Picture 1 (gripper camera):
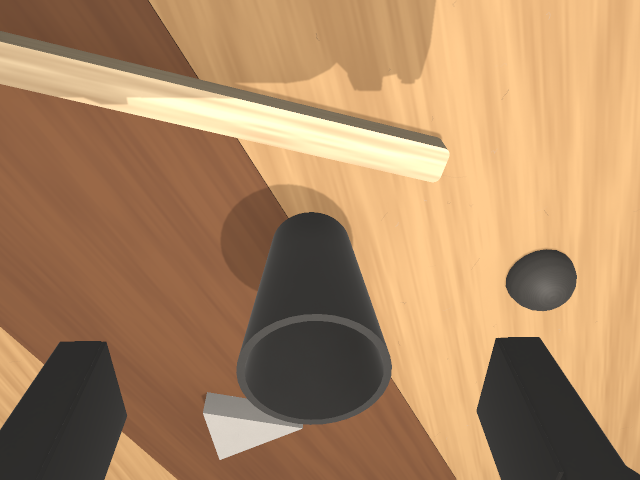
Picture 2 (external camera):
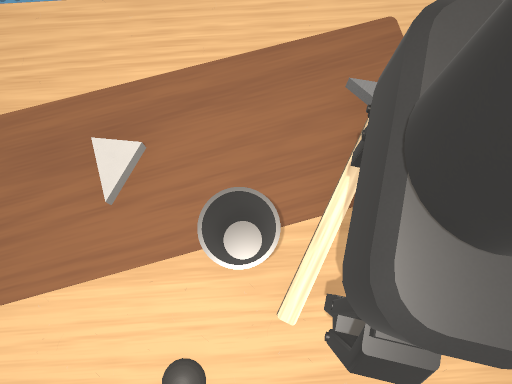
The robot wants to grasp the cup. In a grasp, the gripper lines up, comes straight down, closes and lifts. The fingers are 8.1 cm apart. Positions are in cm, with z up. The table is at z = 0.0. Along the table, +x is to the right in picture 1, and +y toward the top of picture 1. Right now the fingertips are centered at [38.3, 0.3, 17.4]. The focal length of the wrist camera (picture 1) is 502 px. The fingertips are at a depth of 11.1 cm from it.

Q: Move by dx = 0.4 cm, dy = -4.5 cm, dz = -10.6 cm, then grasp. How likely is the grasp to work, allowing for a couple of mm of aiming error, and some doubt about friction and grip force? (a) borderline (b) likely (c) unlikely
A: c

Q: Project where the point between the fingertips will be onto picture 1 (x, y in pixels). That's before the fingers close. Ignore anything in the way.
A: [314, 268]
